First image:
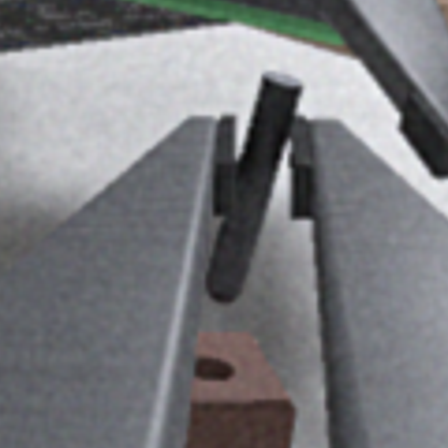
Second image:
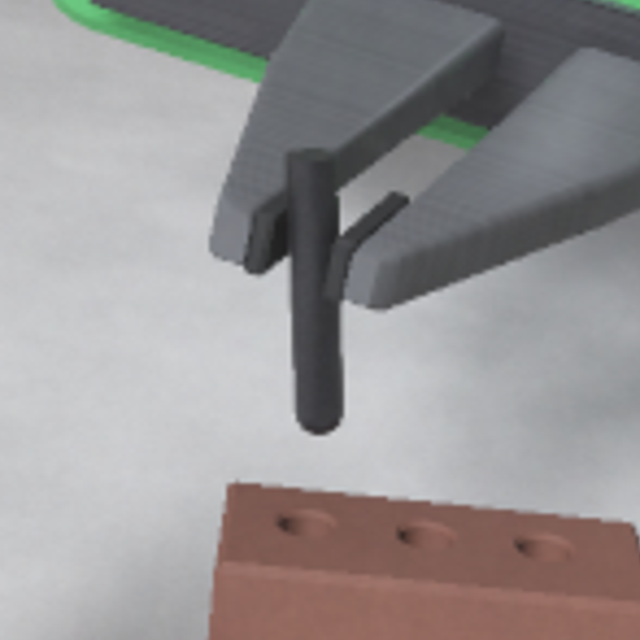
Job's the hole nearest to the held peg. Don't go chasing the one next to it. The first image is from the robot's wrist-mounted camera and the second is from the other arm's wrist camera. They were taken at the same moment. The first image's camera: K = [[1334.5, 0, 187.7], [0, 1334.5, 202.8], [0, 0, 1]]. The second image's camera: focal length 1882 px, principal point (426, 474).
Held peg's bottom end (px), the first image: (219, 301)
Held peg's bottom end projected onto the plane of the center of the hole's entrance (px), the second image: (310, 518)
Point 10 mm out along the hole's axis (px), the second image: (317, 431)
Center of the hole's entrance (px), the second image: (307, 523)
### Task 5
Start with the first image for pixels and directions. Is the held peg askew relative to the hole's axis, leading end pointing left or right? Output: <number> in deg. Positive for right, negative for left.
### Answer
-8
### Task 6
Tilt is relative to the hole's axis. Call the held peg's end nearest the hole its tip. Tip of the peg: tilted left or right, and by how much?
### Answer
Left by 8°
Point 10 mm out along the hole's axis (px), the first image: (220, 293)
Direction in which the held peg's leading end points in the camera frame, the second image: [0.01, 0.92, 0.40]
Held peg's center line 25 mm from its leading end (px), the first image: (277, 101)
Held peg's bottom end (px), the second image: (320, 433)
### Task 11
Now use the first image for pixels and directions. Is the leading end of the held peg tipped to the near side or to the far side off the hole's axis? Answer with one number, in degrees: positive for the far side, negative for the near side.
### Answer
-1
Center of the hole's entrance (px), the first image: (209, 368)
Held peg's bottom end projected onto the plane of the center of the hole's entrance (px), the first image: (209, 373)
